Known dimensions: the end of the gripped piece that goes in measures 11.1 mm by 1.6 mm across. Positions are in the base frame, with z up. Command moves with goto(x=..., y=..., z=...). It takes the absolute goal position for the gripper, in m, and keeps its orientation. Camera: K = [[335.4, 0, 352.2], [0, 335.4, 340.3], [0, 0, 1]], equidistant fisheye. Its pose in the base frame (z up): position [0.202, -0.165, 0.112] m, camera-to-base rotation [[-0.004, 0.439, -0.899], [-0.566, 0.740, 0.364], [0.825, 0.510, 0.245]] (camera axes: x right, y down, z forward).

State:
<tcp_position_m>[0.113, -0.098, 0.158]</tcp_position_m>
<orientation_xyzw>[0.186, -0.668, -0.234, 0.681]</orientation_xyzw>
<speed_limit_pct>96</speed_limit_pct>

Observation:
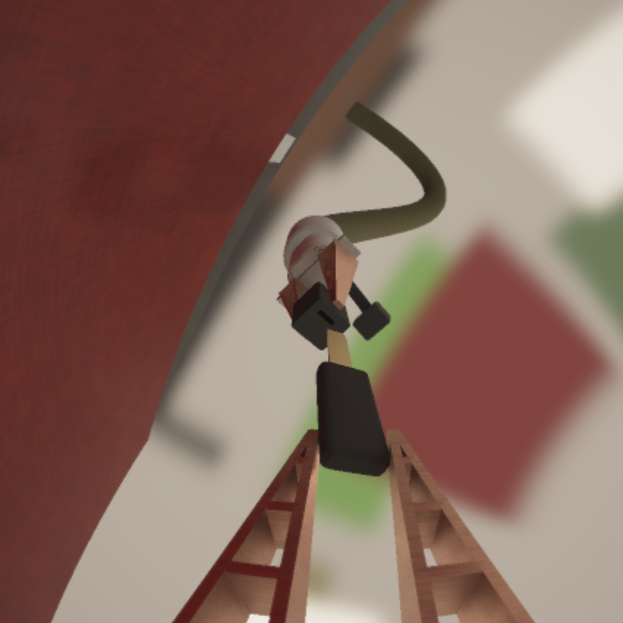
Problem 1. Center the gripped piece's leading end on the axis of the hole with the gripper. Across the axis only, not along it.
goto(x=0.113, y=-0.092, z=0.157)
